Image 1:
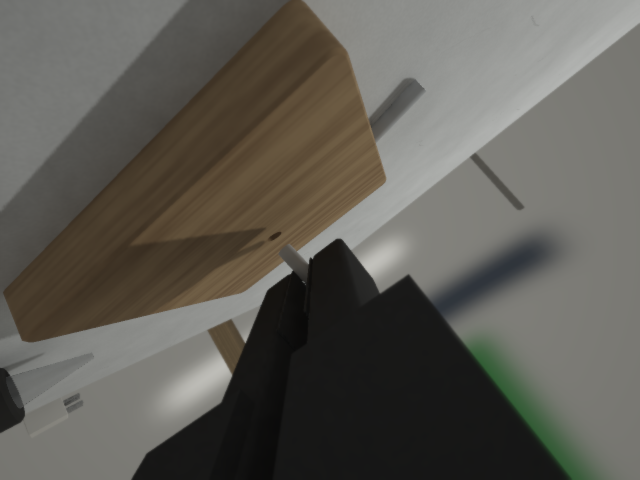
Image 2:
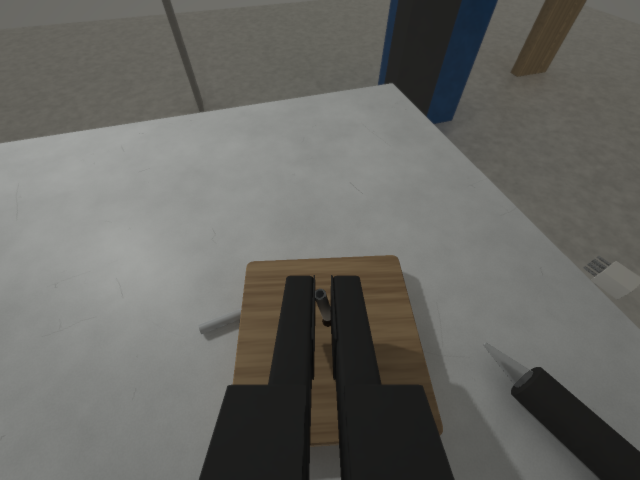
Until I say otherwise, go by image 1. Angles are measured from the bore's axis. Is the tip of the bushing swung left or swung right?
It's swung left.
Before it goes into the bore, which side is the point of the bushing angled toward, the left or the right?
It's angled toward the left.
